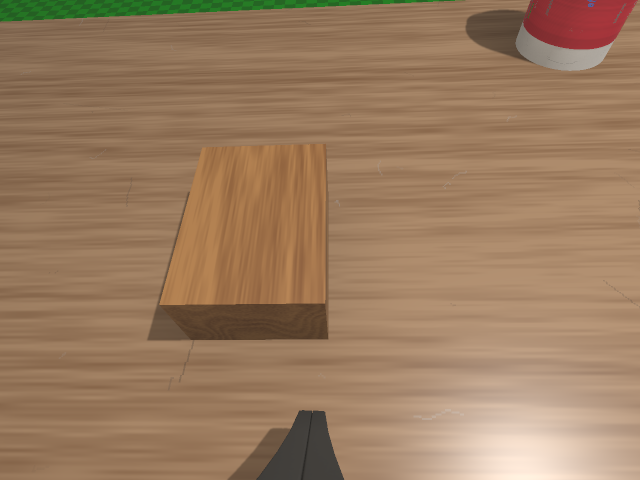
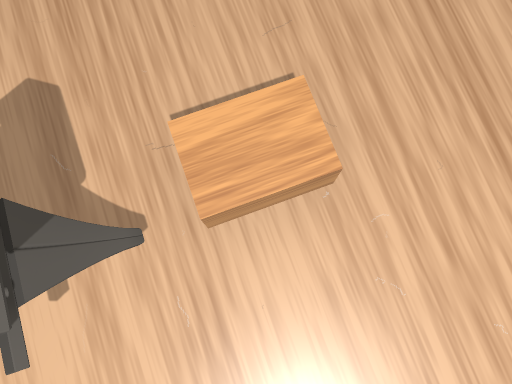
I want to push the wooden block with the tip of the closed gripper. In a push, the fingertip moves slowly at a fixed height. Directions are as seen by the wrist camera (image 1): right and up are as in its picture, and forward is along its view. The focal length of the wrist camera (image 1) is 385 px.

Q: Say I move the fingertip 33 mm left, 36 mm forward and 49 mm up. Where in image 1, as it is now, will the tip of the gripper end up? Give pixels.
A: (234, 260)

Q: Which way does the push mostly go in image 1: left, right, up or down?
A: up

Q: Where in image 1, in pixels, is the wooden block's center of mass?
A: (261, 237)

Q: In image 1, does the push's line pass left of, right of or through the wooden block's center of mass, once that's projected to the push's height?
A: Left of it

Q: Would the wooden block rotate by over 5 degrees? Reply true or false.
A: true

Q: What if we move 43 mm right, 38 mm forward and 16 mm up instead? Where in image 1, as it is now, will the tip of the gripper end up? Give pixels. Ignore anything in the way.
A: (416, 337)

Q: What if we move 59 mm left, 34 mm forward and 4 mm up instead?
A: (171, 368)
